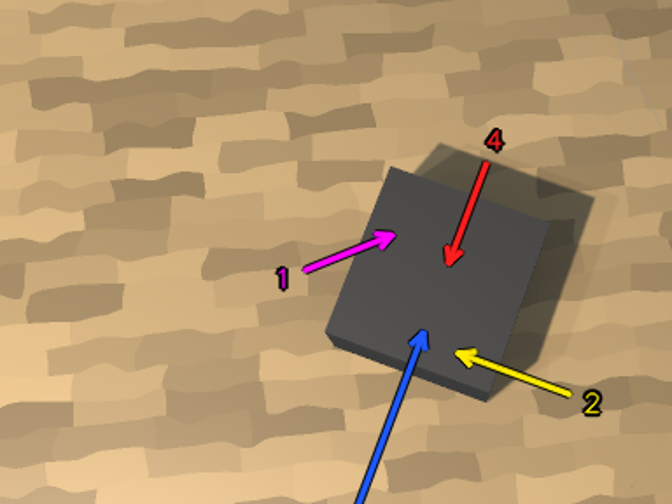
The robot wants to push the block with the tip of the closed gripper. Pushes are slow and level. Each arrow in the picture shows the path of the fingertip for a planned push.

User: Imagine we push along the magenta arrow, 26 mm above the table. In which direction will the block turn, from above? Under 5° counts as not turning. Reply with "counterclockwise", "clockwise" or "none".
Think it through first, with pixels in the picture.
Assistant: The push goes from (305, 269) to (392, 235).
In the picture, it goes mostly right.
The center of mass is at (439, 286). Projected to the push's height, it's at (439, 281).
The push's line passes above the center of mass.
Pushing right, above the center of mass, turns it clockwise.
Answer: clockwise
